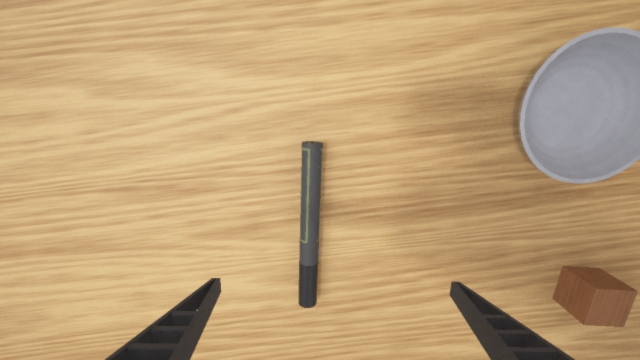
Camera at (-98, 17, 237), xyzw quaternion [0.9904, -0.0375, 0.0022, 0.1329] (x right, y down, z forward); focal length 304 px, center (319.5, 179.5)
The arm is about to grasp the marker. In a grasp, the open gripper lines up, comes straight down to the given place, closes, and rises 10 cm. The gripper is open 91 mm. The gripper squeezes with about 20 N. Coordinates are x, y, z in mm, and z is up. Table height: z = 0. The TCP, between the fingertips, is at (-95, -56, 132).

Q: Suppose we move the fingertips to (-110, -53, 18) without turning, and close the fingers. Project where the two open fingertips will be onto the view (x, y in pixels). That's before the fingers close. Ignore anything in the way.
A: (245, 192) and (366, 195)

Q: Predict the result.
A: The fingers miss it, and close on air.

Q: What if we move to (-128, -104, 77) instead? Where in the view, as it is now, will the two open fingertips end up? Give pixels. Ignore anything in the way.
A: (206, 302) and (355, 304)

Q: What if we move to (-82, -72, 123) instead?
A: (261, 302) and (468, 304)

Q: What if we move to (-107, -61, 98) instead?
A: (219, 254) and (398, 257)

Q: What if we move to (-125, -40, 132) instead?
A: (135, 254) and (374, 258)

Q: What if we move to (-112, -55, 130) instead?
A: (179, 283) and (406, 286)

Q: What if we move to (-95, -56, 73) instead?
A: (251, 224) and (407, 227)

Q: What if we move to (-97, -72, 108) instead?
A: (236, 282) and (422, 285)

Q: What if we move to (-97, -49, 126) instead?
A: (216, 259) and (438, 262)
